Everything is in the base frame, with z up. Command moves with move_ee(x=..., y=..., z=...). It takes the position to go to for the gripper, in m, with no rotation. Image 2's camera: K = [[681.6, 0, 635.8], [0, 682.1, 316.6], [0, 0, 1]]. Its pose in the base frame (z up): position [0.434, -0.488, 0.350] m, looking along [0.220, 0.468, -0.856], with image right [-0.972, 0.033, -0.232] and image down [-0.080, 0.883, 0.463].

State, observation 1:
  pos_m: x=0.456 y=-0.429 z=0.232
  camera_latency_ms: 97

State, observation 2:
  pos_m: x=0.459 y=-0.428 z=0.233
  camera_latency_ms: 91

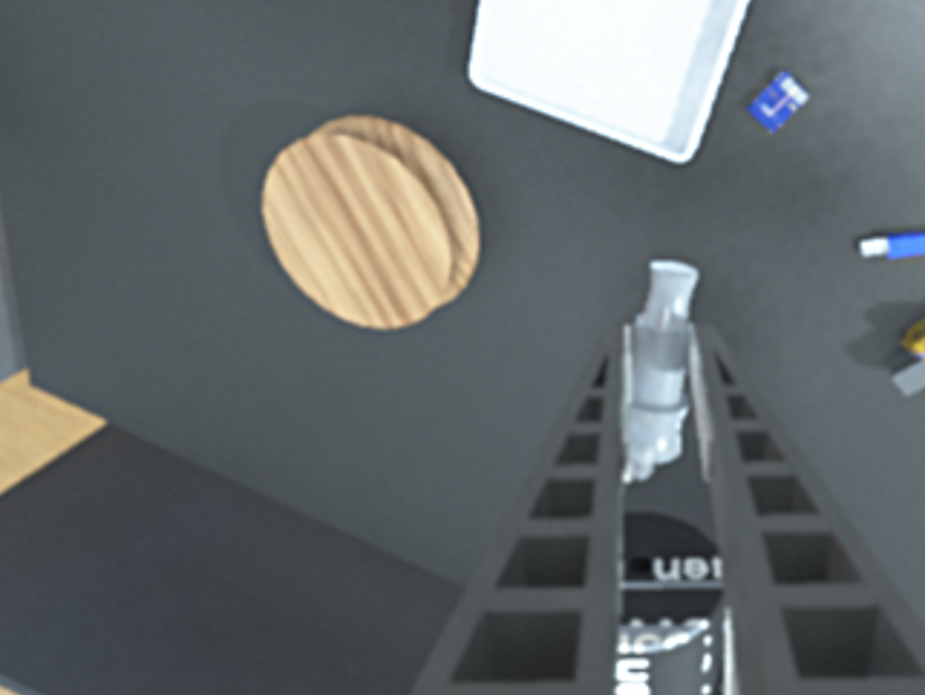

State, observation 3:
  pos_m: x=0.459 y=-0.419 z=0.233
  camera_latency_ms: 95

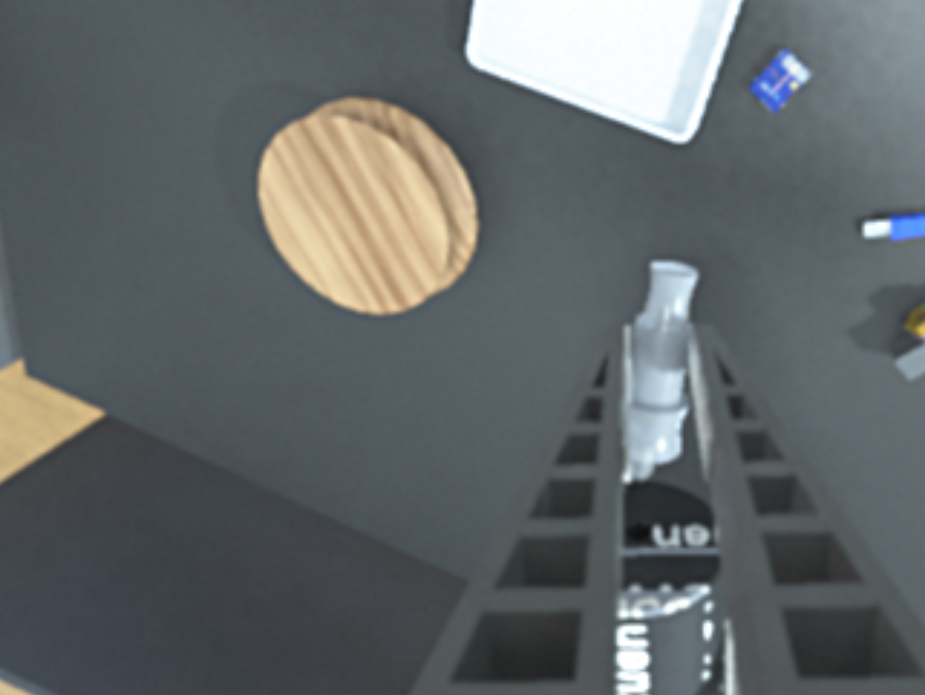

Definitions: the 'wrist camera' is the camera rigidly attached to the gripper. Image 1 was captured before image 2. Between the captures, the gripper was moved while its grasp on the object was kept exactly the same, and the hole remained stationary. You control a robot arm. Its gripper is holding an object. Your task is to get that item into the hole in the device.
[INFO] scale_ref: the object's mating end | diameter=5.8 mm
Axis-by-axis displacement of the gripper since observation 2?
x=0.000 y=0.009 z=0.000
